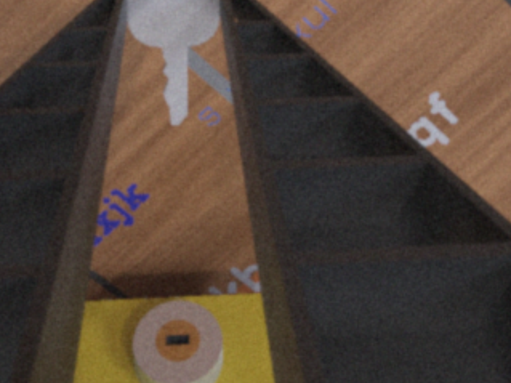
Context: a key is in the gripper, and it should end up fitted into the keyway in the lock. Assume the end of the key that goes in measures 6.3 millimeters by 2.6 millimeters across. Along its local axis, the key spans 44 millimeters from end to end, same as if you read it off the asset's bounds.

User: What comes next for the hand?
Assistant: Tilt the key's tail end 2° to the far side, pivoting on its tip. Move the key 1.1 mm left and 2.7 mm to the near side. Then slide it straight in.

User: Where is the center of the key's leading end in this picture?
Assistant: x=175, y=121

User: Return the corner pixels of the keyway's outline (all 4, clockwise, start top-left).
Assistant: x=165, y=335, x=189, y=334, x=190, y=344, x=165, y=345

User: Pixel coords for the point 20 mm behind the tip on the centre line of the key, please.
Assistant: x=174, y=50

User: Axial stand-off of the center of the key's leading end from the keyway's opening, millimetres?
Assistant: 65.2 mm

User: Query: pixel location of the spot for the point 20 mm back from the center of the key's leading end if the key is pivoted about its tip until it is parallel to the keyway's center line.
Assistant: x=172, y=49

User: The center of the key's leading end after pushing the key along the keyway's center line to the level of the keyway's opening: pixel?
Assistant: x=181, y=330
